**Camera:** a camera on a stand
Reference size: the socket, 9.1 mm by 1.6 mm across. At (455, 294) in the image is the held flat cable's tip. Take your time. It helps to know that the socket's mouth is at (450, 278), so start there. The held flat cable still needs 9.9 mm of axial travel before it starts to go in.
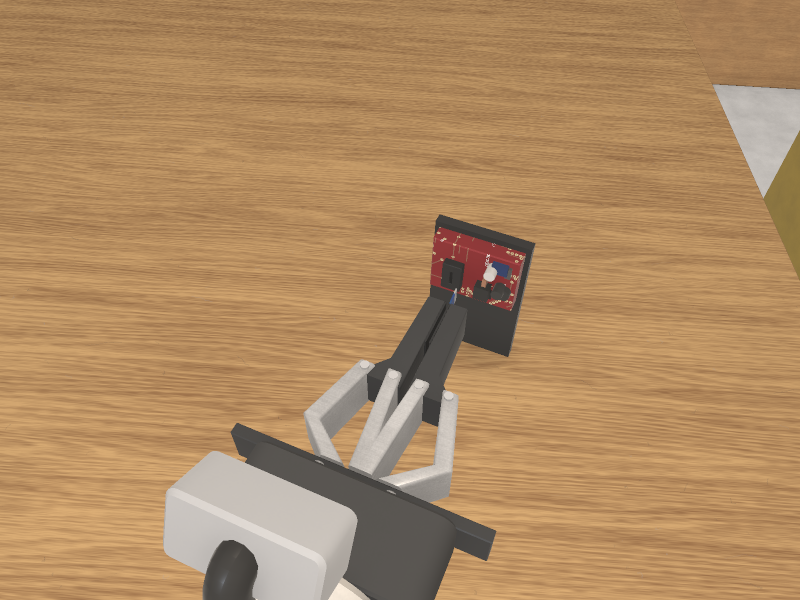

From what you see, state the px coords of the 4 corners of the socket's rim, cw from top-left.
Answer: (450, 272), (452, 272), (451, 284), (448, 283)
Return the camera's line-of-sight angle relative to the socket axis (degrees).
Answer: 48°
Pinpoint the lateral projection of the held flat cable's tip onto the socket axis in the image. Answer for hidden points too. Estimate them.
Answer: (444, 289)
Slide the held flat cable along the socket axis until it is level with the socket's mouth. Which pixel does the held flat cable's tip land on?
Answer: (462, 282)
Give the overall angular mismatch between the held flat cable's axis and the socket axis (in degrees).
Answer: 4°
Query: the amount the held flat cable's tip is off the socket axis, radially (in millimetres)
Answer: 7 mm
